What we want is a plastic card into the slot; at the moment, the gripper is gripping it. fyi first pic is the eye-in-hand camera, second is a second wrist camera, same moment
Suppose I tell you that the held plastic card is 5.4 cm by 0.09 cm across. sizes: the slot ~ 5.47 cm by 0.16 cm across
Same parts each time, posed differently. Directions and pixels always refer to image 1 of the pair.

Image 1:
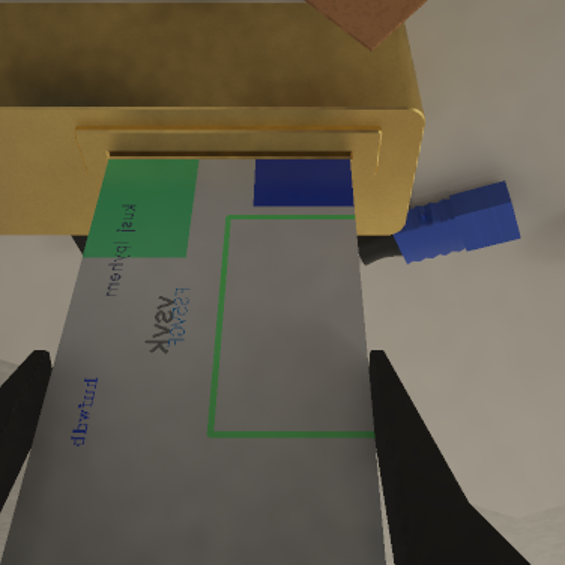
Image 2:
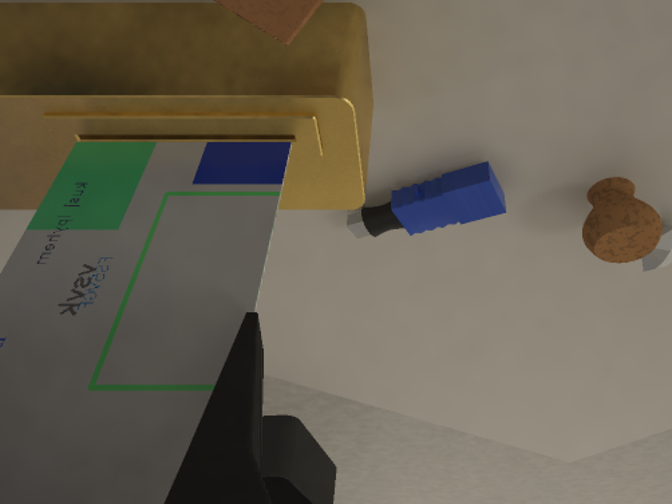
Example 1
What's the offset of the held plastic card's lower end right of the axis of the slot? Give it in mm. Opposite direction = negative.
0.0

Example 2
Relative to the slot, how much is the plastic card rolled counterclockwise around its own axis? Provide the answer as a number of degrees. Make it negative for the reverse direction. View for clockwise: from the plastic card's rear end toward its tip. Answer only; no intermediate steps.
0.0

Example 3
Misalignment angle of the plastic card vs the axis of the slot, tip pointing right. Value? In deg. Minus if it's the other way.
0.0

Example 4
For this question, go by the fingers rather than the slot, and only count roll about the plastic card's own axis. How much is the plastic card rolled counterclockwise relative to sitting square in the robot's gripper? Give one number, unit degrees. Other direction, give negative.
0.0
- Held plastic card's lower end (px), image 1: (229, 160)

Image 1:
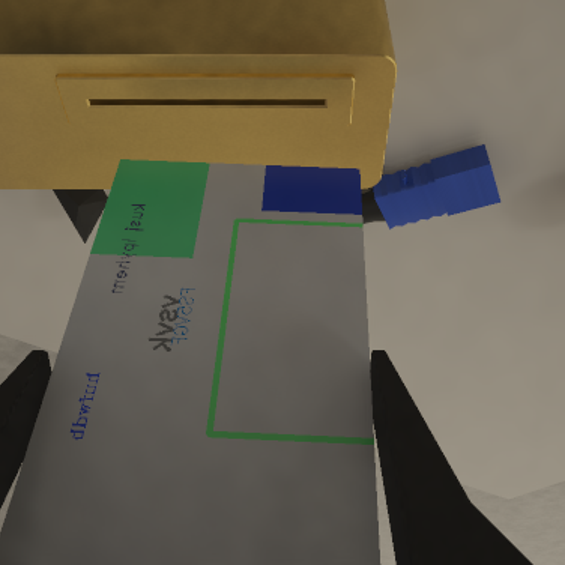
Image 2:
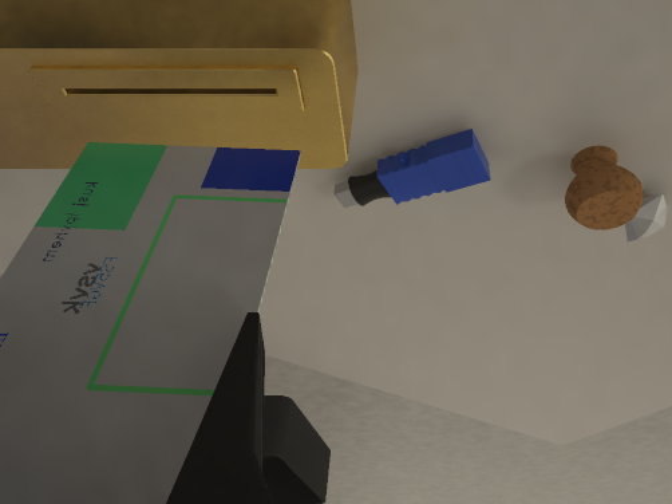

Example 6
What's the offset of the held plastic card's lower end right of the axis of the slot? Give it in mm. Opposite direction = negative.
+8.8

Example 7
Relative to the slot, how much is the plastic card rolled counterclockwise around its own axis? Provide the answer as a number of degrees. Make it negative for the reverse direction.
-1.1

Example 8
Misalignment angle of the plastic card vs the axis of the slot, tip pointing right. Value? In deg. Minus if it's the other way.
+2.4

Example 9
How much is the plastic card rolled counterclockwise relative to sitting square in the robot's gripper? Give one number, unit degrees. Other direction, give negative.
-1.1
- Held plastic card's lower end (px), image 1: (240, 164)

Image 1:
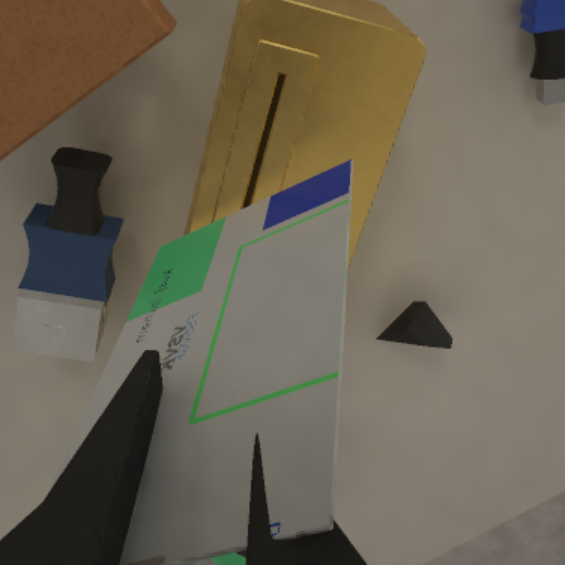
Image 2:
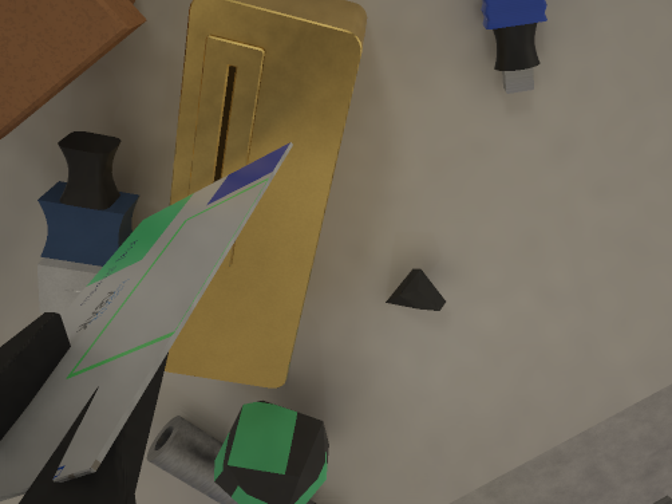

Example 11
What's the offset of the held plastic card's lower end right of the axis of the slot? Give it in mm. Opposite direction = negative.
-0.5

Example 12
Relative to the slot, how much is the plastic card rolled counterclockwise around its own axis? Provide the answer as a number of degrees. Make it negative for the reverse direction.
-43.8

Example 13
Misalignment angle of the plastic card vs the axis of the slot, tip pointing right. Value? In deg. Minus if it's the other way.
+9.2

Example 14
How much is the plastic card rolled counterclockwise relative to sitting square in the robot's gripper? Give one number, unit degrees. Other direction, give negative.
+30.8
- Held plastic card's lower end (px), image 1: (251, 206)
